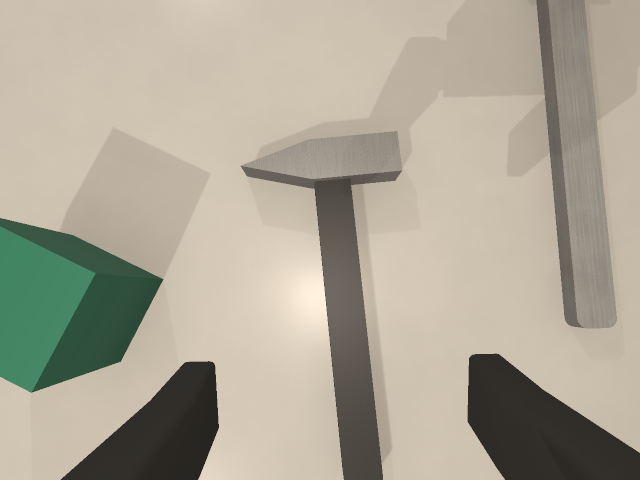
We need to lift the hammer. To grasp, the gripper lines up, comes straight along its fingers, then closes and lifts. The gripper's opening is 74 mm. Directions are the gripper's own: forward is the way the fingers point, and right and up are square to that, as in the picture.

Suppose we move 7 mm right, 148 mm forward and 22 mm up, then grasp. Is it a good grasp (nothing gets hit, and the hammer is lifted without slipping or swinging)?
Yes.

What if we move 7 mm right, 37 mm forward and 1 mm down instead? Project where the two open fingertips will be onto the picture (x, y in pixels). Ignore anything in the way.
[256, 349] and [452, 344]

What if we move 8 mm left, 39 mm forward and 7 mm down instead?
[220, 364] and [412, 358]

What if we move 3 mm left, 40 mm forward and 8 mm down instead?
[232, 365] and [424, 360]
